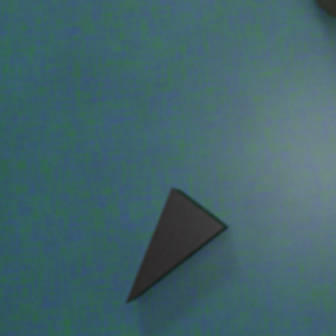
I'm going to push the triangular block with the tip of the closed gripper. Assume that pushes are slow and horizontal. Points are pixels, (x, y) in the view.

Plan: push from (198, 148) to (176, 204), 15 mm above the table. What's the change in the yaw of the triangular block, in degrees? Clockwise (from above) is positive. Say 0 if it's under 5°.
-14
